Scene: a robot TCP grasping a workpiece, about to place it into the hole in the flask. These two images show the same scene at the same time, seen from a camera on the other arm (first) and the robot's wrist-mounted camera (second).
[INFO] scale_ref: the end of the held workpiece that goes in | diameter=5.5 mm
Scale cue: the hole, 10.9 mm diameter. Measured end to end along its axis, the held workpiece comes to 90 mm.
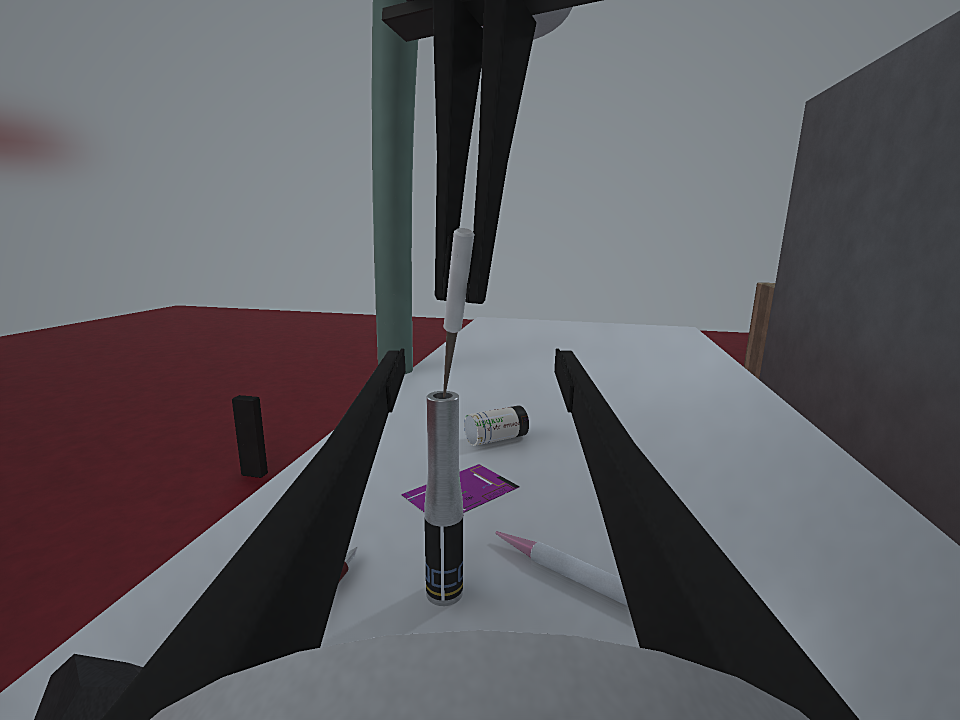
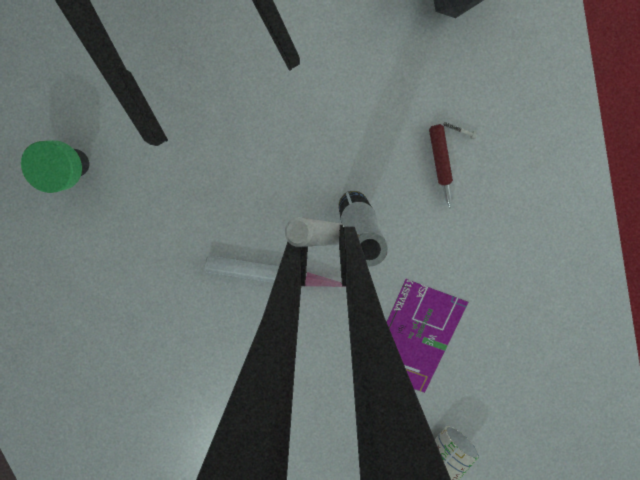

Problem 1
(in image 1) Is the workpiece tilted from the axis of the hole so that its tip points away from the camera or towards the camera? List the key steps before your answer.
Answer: If it were straight, the workpiece would be seen about 71° from end-on
It's seen about 51° from end-on
Its rear end leans 71 - 51 = 20° towards the camera, so its tip points away from the camera
Final answer: Away
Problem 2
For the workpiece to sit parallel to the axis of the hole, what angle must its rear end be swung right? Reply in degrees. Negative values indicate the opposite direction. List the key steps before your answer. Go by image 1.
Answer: Tip at [444, 396]
50 mm back along its center line: [454, 314]
If it were straight, that would be at [443, 301]
The difference has a component of 10.4 px right
At about 2.08 px/mm, that's 10.4 / 2.08 = 5.0 mm
Its rear end leans asin(5.0 / 50) = 6° that way, so its tip points left
Final answer: -6
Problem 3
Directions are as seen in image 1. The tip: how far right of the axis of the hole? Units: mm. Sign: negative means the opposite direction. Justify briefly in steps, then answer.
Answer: Tip at [444, 396], hole at [442, 395]
Gap along the axis ≈ 2.5 mm
Pushed straight in, it lands at [444, 401]
Its miss has a component of 1.2 px right
Scale that way ≈ 1.88 px/mm
Offset = 1.2 / 1.88 = 0.6 mm
Final answer: 0.6
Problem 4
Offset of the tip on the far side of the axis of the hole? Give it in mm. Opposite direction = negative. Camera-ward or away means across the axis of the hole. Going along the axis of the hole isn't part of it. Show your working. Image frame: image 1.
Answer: Image 1: tip at [444, 396], hole at [442, 395]
Image 2: tip at [358, 235], hole at [369, 249]
Let g be the gap along the axis, d the offset away from image 1's camera, and s the offset to the right in image 1
s ≈ 0.6 mm
In image 1 it looks -0.7 mm out along the axis: 0.95 g + 0.33 d = -0.7
In image 2 it looks -8.1 mm out along the axis: 0.28 g + 0.94 d + 0.2 s = -8.1
Solving: g = 2.6 mm, d = -9.5 mm
Final answer: -9.5
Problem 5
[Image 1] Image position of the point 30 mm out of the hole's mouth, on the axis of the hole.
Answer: [442, 341]
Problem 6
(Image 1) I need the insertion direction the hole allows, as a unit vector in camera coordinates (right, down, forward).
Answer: [-0.01, 0.97, 0.26]
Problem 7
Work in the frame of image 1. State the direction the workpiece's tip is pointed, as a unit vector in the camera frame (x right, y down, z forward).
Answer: [-0.14, 0.81, 0.56]
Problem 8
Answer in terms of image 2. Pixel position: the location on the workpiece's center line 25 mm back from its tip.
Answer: [347, 234]
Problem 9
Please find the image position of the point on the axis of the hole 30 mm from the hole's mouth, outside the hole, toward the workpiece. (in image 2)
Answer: [376, 268]
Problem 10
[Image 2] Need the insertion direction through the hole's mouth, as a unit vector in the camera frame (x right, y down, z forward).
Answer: [0.00, -0.23, 0.97]
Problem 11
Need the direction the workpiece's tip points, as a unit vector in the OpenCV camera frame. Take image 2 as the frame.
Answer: [0.27, 0.01, 0.96]
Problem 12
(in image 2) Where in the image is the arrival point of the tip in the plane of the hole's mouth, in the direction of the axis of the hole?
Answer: [358, 234]
